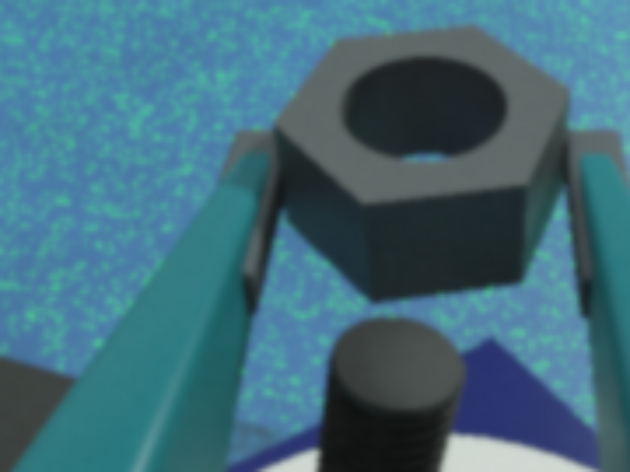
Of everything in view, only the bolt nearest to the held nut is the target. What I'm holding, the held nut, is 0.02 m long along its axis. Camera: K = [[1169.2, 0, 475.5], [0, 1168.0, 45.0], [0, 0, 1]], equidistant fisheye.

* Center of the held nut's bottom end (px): [426, 206]
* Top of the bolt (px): [397, 361]
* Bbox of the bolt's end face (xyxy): [334, 316, 460, 409]
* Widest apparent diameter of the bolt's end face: 127 px
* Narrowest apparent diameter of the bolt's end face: 92 px
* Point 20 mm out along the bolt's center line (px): [413, 277]
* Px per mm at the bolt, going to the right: 5.9
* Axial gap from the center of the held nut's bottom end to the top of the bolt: 30.3 mm
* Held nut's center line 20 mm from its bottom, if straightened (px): [445, 103]
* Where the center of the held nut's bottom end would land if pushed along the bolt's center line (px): [402, 338]

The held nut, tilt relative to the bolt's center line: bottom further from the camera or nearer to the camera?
Further

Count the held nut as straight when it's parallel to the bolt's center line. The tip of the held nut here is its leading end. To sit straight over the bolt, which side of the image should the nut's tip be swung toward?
Left

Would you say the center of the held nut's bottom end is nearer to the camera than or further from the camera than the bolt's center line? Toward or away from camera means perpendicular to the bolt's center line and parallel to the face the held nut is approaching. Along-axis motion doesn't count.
Further

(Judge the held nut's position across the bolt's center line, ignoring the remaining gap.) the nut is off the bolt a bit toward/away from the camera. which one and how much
away, 5.5 mm
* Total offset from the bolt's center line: 5.5 mm
